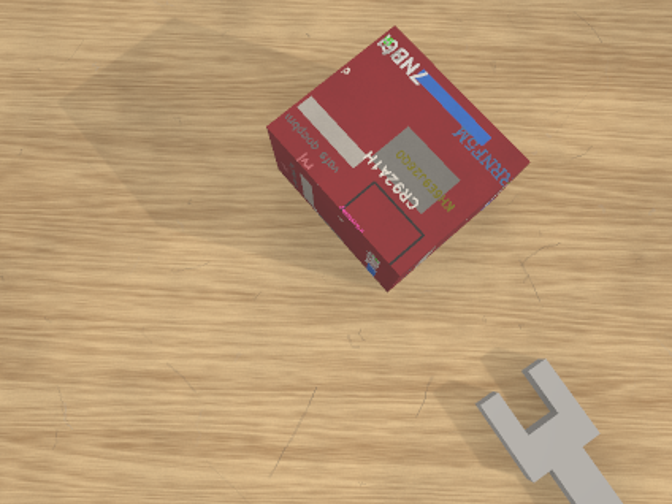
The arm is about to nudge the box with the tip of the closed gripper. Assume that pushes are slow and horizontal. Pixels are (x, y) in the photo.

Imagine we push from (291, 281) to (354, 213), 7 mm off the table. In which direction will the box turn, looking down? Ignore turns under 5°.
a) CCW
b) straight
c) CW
b
